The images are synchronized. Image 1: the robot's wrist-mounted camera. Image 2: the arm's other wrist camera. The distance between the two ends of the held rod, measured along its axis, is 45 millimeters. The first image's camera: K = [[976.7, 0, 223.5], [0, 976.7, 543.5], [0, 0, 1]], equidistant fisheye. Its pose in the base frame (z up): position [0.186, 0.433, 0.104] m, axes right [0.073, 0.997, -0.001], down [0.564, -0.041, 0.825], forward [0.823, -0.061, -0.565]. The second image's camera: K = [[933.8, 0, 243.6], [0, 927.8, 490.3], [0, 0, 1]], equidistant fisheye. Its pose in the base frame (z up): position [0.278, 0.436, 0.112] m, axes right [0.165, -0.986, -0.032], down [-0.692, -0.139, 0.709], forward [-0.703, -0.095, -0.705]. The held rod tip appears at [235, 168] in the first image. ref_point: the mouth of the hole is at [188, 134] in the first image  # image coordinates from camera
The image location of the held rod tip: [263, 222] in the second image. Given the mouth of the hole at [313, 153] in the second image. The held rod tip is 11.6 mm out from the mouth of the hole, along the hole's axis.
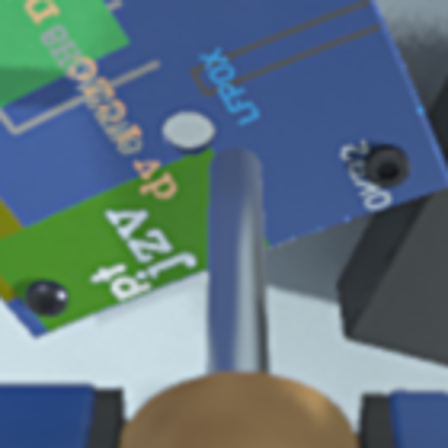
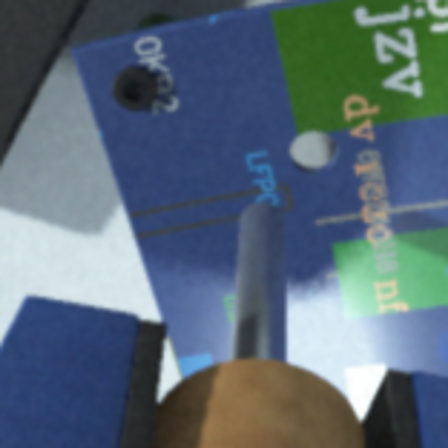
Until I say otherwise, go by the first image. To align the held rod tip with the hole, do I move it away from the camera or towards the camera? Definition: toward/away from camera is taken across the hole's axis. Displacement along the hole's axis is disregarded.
away
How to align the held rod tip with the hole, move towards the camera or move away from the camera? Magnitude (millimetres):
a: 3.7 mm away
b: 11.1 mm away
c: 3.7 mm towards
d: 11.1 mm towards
a
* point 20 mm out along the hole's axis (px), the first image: [181, 260]
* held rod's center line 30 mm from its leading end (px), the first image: [238, 425]
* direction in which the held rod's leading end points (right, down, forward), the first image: [0.00, -0.82, 0.57]
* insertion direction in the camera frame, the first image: [0.00, -0.82, 0.57]
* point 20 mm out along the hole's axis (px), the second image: [320, 245]
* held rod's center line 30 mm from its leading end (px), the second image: [256, 422]
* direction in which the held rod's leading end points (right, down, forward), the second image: [0.03, -0.71, 0.70]
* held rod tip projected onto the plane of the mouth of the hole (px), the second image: [264, 171]
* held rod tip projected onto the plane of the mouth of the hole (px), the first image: [234, 104]
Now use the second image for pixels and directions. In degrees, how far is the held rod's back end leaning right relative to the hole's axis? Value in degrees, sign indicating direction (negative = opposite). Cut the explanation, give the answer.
0.0
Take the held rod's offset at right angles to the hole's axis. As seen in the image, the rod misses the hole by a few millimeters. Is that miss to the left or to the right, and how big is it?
To the left, 5.3 mm
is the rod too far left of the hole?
yes
